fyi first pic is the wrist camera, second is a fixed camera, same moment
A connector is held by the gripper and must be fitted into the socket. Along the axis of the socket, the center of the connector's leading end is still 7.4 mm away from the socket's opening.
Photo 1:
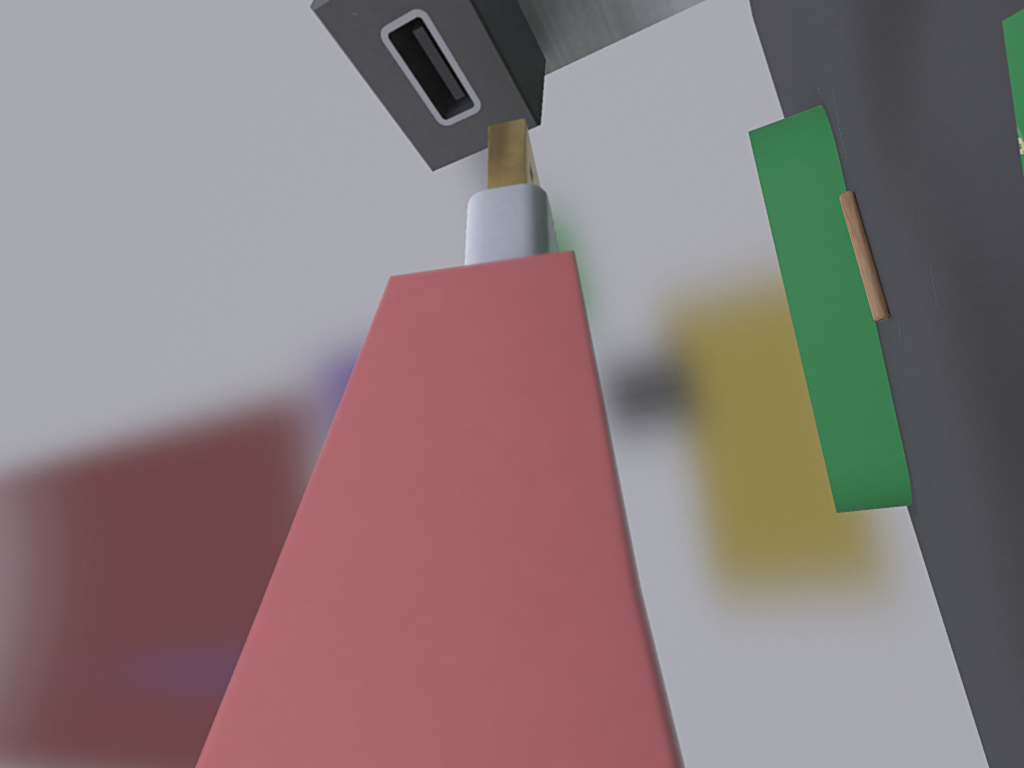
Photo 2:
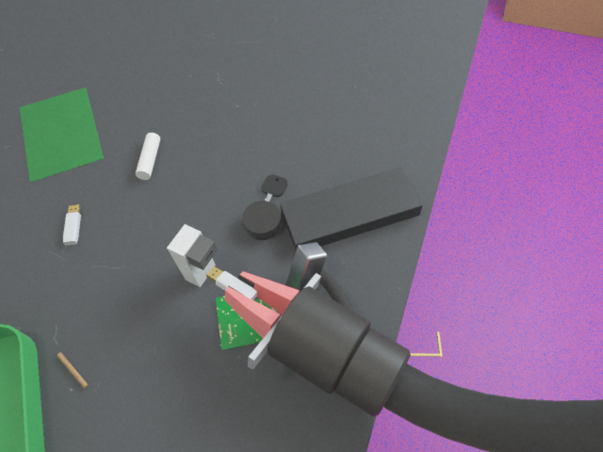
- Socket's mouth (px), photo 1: (433, 71)
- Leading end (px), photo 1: (516, 161)
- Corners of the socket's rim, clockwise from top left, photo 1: (385, 34), (420, 14), (476, 106), (444, 121)
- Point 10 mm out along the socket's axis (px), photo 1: (420, 120)
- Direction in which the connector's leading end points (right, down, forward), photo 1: [0.00, -0.87, 0.50]
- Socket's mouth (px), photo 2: (208, 255)
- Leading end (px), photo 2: (210, 271)
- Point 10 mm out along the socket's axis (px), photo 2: (217, 260)
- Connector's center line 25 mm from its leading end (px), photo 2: (231, 284)
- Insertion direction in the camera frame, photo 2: [-0.88, -0.38, 0.28]
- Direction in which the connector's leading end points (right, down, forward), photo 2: [-0.84, -0.46, 0.28]
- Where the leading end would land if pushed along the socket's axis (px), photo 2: (203, 268)
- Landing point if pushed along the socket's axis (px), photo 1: (520, 125)

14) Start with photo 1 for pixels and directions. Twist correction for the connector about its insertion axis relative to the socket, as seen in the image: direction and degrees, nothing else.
counterclockwise 16°

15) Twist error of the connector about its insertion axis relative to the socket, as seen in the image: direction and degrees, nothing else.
clockwise 16°

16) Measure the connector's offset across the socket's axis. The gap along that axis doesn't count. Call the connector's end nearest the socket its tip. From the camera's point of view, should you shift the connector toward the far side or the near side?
The near side

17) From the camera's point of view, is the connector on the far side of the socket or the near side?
The far side

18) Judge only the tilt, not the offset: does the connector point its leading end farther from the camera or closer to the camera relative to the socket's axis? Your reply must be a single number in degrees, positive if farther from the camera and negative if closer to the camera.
-2

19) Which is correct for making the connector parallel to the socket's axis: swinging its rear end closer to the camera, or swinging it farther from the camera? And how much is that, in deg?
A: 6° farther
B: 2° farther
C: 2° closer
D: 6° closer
C

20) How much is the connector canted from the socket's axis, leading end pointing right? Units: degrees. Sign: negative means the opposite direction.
-5

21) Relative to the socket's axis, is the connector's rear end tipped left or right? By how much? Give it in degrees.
5° right

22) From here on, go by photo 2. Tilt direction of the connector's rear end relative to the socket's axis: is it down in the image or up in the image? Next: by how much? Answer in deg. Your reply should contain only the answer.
5° down
